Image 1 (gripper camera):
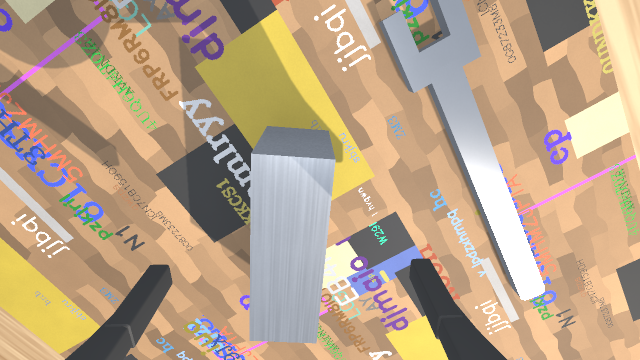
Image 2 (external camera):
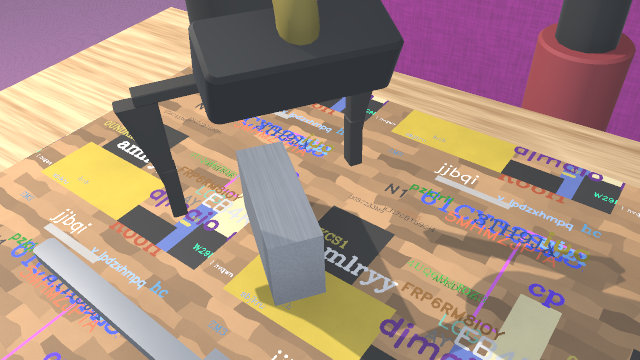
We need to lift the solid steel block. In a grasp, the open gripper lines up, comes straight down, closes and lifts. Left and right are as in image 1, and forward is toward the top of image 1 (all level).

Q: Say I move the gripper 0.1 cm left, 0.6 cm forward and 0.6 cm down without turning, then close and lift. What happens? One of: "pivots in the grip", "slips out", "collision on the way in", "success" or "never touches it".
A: success

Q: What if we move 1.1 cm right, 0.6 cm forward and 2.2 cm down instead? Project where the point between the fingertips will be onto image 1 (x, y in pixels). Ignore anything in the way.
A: (316, 234)

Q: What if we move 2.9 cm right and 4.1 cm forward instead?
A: (360, 185)
